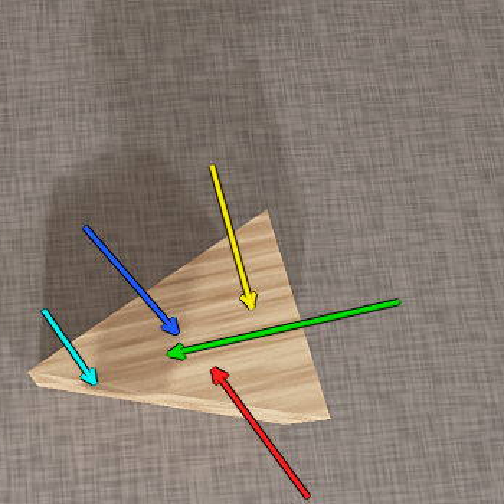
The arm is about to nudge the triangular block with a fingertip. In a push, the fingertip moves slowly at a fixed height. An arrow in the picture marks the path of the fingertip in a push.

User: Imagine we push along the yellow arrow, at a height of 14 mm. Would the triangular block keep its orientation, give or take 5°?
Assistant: No

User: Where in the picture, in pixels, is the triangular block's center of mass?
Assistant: (196, 342)

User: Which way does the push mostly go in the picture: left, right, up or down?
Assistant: down
